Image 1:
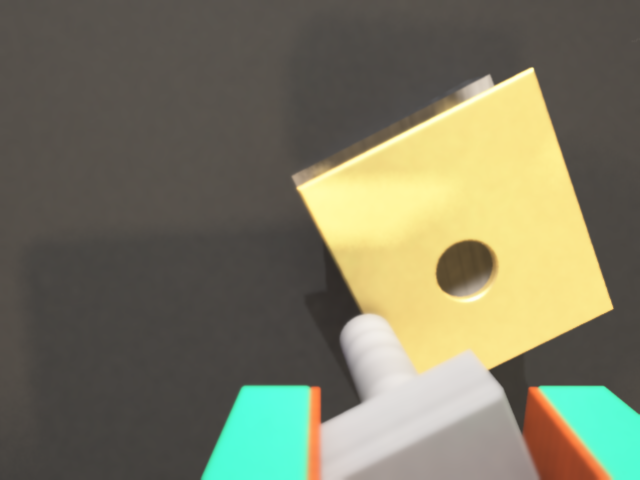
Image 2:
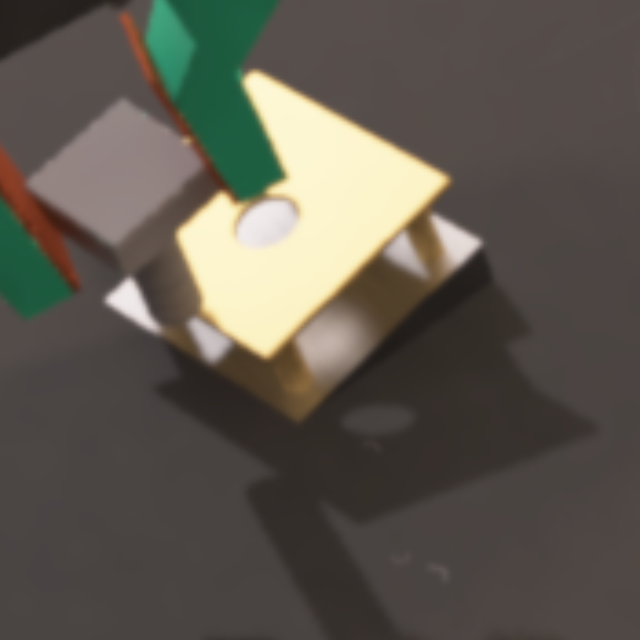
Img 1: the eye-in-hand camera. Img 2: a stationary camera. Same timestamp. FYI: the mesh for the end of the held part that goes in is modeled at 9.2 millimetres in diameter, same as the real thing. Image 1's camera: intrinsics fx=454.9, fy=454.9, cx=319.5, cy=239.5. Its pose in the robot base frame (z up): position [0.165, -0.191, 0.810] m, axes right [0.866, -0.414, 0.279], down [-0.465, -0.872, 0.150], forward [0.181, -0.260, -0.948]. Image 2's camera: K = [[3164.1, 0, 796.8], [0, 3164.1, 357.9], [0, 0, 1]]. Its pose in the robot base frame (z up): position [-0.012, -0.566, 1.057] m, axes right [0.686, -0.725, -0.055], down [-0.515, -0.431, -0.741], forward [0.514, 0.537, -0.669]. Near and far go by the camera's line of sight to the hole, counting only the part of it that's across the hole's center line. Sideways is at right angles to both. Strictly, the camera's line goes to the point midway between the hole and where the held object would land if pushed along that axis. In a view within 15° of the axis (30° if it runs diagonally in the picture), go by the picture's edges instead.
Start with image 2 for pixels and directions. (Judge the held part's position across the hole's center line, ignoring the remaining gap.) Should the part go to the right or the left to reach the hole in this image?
The right

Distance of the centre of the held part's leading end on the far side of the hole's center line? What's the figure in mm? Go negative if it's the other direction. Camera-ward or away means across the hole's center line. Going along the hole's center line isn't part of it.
-9.5

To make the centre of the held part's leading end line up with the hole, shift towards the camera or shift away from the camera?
away

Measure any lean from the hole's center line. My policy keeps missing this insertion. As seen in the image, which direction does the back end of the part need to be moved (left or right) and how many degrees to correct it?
Left, 3.6 degrees

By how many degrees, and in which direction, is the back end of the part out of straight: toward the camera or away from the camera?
5.2°, toward the camera
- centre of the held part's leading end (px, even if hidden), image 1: (365, 336)
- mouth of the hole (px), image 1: (466, 271)
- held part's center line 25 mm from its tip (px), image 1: (416, 445)
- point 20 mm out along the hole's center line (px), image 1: (527, 319)
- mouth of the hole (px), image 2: (266, 220)
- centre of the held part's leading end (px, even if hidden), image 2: (176, 305)
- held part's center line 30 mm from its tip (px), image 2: (123, 185)
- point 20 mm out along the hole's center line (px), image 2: (224, 136)
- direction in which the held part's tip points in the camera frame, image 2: [0.10, 0.58, 0.81]
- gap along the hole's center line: 1.8 mm
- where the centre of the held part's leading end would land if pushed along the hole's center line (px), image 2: (180, 313)
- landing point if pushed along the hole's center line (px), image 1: (363, 331)

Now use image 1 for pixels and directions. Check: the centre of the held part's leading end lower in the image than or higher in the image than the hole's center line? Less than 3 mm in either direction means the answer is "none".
lower

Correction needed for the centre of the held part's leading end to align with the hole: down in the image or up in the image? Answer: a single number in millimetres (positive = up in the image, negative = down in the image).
10.7

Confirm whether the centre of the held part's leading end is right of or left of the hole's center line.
left
